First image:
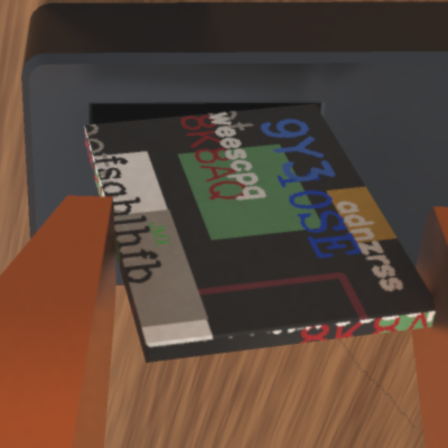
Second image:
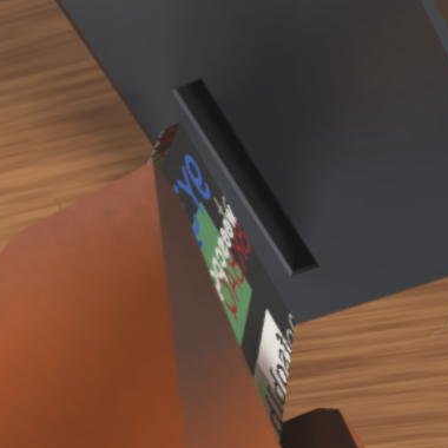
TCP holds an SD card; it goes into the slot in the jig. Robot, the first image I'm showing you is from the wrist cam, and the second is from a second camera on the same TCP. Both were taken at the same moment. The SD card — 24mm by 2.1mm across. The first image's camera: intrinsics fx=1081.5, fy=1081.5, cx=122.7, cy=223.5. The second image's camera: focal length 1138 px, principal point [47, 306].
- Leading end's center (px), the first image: [200, 122]
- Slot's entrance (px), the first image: [206, 115]
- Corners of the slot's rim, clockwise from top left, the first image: [91, 105], [322, 104], [319, 126], [92, 127]
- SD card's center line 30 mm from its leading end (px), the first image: [287, 319]
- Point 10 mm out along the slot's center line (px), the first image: [214, 161]
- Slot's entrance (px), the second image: [248, 182]
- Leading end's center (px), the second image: [230, 228]
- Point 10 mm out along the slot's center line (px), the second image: [237, 242]
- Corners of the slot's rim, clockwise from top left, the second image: [175, 91], [199, 80], [315, 265], [292, 273]
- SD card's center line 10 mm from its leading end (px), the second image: [218, 276]
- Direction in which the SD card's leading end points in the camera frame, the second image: [0.25, -0.50, 0.83]
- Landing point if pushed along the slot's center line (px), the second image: [236, 197]
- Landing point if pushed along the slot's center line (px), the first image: [197, 99]
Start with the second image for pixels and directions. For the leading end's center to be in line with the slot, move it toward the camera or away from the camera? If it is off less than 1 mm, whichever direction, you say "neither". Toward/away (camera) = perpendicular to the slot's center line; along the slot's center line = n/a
Toward
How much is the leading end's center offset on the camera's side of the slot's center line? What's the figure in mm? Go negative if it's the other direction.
-2.1
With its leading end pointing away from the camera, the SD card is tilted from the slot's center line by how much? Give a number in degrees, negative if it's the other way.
11
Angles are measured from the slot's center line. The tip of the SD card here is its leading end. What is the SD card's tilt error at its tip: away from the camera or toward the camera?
The tip is off by 11° away from the camera.
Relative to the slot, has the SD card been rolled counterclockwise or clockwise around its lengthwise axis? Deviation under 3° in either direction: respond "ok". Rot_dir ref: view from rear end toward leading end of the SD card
ok
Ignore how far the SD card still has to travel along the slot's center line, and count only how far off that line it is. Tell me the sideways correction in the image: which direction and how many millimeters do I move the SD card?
Right, 0.9 mm
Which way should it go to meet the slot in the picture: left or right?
Right
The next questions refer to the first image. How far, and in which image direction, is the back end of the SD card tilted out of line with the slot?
8° to the right
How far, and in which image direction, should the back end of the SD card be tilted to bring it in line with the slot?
8° to the left
